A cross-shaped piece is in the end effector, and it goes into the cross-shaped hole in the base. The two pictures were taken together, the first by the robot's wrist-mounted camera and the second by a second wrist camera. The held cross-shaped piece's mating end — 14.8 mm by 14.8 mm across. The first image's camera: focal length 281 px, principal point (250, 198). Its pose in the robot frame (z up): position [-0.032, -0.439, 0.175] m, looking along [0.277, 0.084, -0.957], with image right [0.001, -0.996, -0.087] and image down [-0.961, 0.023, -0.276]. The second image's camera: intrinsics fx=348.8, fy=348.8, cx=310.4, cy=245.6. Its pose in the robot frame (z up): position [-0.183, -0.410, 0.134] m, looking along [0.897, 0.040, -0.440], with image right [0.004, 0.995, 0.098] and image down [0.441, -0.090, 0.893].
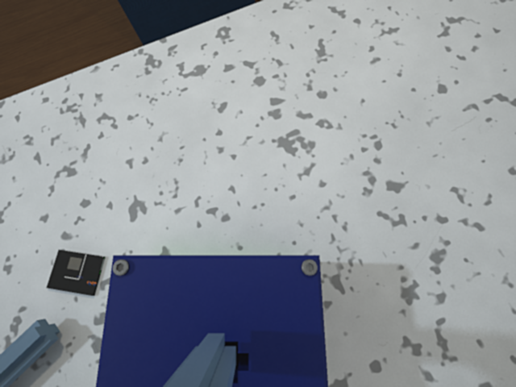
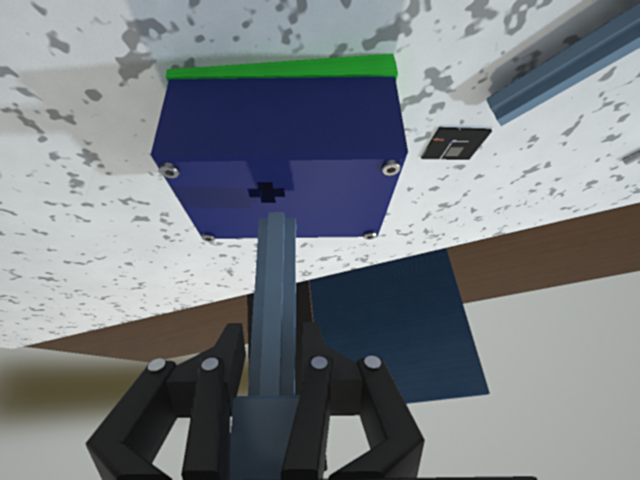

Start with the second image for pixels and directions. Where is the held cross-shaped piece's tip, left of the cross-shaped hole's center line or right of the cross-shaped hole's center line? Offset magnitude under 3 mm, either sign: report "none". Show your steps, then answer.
Leading end at (277, 221), cross-shaped hole at (266, 192)
Gap along the axis ≈ 10.9 mm
Pushed straight in, it lands at (278, 199)
Its miss has a component of 12.4 px right
Scale that way ≈ 2.4 px/mm
Offset = 12.4 / 2.4 = 5.2 mm
=> right

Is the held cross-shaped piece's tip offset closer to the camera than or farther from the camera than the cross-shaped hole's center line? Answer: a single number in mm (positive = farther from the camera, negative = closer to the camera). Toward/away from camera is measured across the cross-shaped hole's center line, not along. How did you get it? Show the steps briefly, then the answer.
The second image: leading end at (277, 221), cross-shaped hole at (266, 192)
The first image: leading end at (215, 355), cross-shaped hole at (229, 361)
Let g be the gap along the axis, d the offset away from the second image's camera, and s the offset to the right in the second image
s ≈ 5.2 mm
In the second image it looks 11.4 mm out along the axis: 0.82 g + 0.57 d - 0.01 s = 11.4
In the first image it looks -0.8 mm out along the axis: 0.25 g - 0.96 d + 0.12 s = -0.8
Solving: g = 11.0 mm, d = 4.3 mm
=> 4.3
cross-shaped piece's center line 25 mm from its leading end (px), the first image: (205, 378)
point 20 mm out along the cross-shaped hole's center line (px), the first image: (225, 378)
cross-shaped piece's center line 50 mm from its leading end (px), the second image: (273, 346)
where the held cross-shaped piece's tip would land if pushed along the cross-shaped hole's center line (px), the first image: (218, 348)

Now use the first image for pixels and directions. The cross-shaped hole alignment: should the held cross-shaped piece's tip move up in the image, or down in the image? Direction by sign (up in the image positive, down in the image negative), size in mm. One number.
-4.9

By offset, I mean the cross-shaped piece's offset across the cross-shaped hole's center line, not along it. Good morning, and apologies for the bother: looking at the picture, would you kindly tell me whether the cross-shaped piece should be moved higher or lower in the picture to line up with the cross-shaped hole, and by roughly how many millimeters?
Lower, by 4.9 mm
